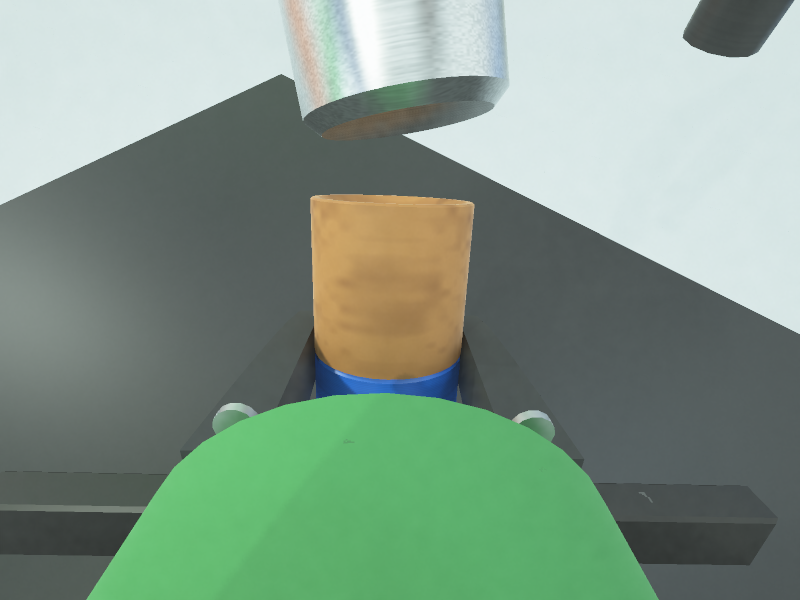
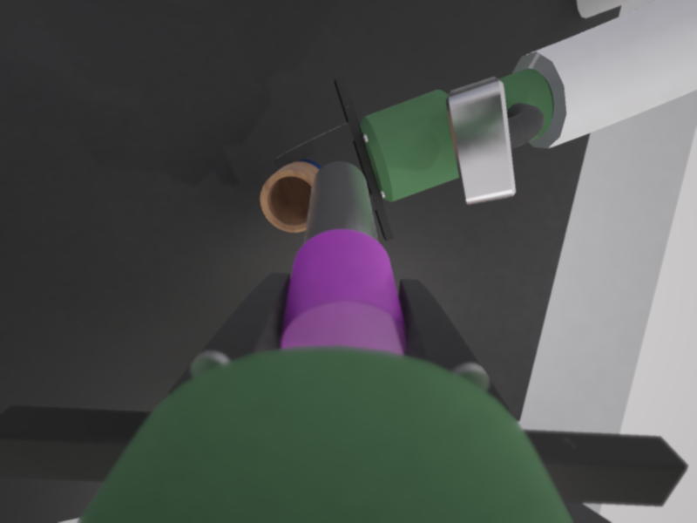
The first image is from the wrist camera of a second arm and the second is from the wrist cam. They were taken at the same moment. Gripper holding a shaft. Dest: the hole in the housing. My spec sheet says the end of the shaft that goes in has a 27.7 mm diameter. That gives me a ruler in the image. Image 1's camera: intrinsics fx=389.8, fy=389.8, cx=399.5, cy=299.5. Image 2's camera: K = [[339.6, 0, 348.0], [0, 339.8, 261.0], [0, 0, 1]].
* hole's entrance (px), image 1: (392, 199)
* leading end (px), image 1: (406, 123)
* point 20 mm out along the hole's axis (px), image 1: (396, 97)
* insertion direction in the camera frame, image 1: [-0.04, 0.95, 0.30]
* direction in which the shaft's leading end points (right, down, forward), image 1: [0.15, 0.95, 0.28]
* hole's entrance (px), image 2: (291, 202)
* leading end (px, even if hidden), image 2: (339, 187)
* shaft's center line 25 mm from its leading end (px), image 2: (340, 208)
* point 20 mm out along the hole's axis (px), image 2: (285, 212)
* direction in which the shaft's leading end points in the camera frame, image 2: [-0.03, -0.57, 0.82]
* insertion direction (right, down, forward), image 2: [0.01, -0.40, 0.92]
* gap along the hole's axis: 12 mm
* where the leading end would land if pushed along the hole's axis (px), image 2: (340, 182)
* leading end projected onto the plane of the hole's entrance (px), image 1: (403, 209)
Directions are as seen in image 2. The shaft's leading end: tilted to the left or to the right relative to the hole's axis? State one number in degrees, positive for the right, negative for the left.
-3
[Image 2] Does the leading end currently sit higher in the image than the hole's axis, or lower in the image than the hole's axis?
higher
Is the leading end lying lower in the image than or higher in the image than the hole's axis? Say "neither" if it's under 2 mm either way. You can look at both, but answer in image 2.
higher
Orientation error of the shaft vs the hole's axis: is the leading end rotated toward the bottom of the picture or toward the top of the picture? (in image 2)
up
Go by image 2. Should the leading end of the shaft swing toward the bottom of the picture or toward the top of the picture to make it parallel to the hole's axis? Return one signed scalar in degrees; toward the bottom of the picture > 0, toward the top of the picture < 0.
11
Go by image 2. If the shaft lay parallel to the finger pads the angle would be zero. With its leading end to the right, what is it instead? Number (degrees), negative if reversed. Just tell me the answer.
-3
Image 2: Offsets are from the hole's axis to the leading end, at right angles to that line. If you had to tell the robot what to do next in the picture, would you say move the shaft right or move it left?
I'd say move it left.
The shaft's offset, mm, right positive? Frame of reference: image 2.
27 mm
